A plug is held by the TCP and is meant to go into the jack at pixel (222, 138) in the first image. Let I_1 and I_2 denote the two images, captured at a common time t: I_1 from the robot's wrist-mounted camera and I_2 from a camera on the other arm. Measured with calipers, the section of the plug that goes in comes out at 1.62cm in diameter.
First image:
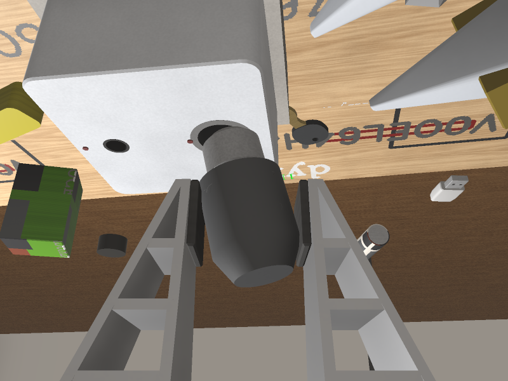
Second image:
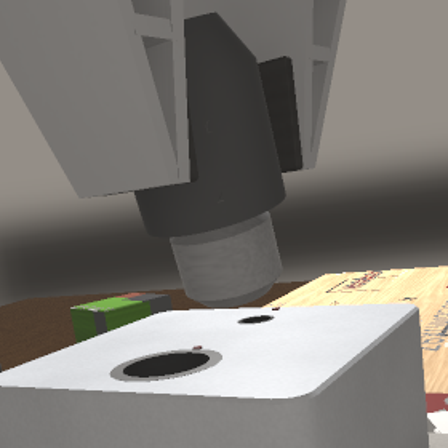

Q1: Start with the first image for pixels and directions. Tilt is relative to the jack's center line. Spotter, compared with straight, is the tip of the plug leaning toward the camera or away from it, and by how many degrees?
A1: Away from the camera, 2°

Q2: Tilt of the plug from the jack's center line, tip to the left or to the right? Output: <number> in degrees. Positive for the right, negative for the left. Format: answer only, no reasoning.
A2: -13

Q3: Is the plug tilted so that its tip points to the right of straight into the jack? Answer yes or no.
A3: no

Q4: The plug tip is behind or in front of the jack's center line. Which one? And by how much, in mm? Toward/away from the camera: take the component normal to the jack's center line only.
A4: in front, 22.3 mm

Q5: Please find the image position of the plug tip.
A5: (229, 138)

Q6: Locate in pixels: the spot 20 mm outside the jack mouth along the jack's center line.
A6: (220, 191)

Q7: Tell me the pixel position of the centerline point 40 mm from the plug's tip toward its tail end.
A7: (263, 273)

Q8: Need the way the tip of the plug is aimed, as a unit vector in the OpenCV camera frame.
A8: [-0.23, -0.86, 0.45]

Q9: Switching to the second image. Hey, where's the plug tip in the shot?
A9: (237, 293)

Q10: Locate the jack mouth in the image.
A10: (166, 364)

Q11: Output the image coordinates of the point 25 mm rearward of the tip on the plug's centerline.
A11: (196, 140)

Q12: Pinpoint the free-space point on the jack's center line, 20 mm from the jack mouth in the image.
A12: (150, 261)

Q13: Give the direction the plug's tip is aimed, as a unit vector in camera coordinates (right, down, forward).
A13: [0.25, 0.89, 0.39]

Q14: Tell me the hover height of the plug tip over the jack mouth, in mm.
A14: 14.3 mm

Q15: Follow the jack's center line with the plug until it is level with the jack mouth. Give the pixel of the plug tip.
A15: (248, 377)

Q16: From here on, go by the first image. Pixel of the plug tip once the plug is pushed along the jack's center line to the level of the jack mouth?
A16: (230, 97)

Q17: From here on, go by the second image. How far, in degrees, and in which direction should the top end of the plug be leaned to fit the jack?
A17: 8° to the right

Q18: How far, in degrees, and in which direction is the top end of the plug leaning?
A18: 8° to the left
